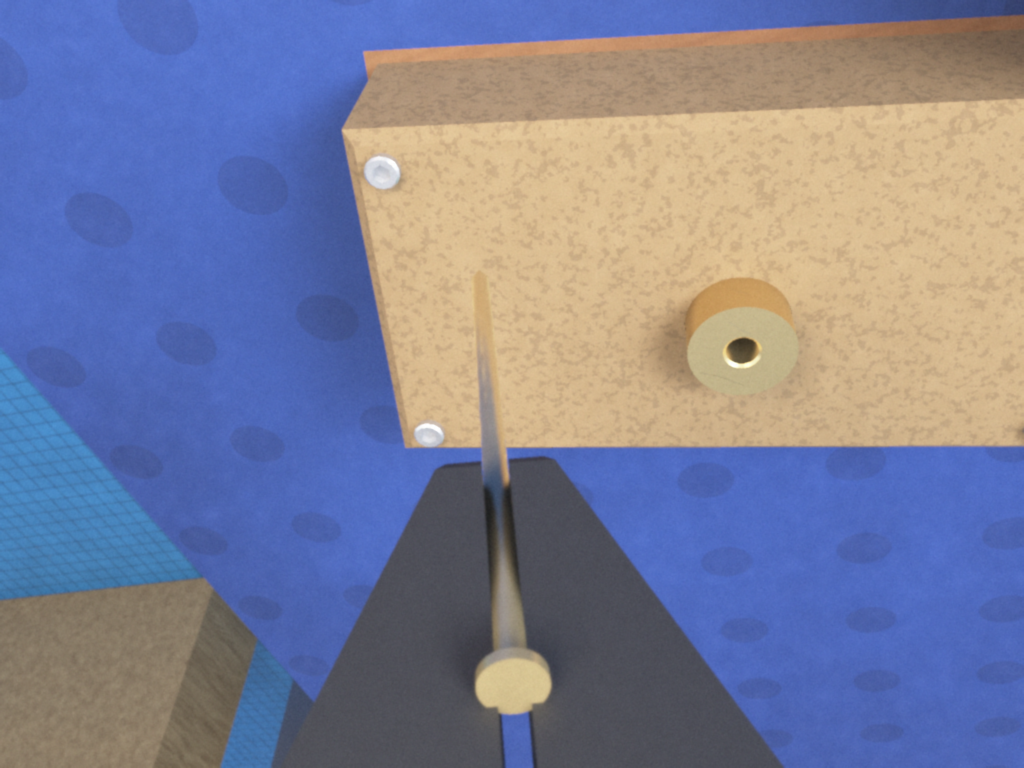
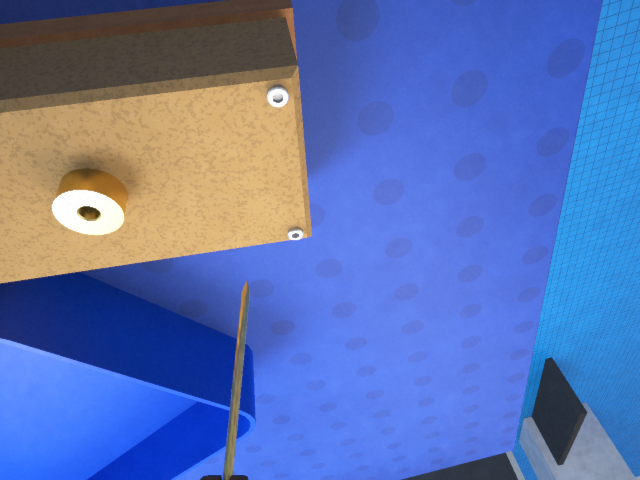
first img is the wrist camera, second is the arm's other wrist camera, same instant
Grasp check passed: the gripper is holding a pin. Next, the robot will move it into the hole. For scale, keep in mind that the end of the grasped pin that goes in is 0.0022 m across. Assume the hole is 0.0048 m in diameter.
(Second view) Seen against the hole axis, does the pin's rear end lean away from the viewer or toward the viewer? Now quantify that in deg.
12° away
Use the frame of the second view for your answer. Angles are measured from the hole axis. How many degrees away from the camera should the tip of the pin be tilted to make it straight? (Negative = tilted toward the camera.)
12°
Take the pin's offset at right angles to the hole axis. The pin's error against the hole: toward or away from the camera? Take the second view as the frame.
Away
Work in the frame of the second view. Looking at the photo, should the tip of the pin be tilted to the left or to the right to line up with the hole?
To the left.
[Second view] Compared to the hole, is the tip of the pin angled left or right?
Right.
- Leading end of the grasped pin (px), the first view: (479, 271)
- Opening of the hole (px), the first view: (742, 352)
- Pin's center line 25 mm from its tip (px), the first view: (486, 360)
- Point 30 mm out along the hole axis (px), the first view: (764, 496)
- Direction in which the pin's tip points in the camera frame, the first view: [-0.06, -0.47, 0.88]
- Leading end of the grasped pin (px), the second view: (247, 280)
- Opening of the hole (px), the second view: (89, 213)
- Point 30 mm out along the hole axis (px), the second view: (61, 318)
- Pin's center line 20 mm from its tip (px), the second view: (240, 352)
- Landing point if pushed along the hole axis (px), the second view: (245, 247)
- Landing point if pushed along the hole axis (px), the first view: (489, 225)
